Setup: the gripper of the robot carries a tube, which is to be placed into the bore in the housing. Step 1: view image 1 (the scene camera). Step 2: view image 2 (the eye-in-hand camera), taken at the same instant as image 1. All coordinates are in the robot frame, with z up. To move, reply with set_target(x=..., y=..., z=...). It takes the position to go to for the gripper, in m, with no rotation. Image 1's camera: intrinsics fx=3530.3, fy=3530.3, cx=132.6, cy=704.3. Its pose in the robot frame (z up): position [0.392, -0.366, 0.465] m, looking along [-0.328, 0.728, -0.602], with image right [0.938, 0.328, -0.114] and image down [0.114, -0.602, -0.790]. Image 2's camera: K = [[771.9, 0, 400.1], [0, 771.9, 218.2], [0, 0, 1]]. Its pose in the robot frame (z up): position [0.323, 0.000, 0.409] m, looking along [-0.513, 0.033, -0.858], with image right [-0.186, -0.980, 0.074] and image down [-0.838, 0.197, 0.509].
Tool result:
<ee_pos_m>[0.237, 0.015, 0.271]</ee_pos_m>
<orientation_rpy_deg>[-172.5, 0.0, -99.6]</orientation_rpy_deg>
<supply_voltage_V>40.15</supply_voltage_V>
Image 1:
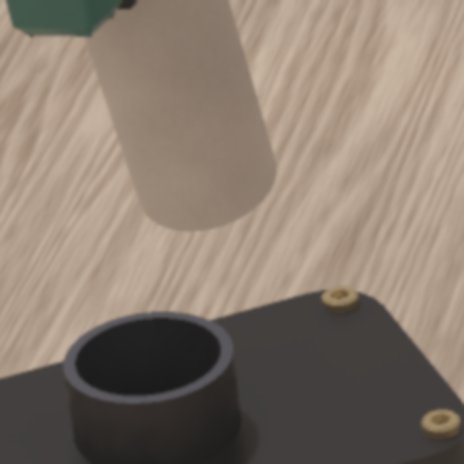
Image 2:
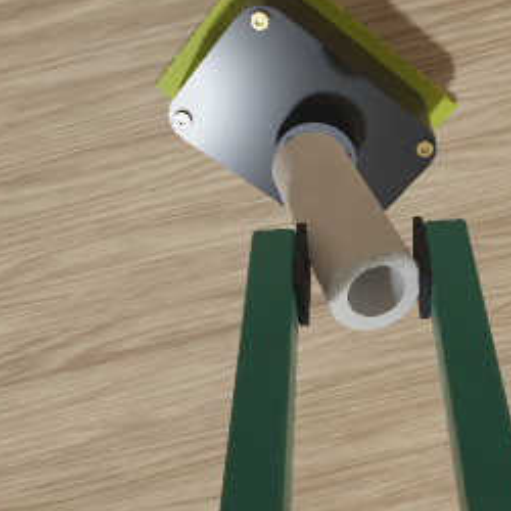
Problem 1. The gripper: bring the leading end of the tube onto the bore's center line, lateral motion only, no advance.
set_target(x=0.224, y=0.018, z=0.271)
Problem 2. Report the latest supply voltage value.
40.15 V
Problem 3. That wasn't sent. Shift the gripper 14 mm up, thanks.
set_target(x=0.237, y=0.015, z=0.285)
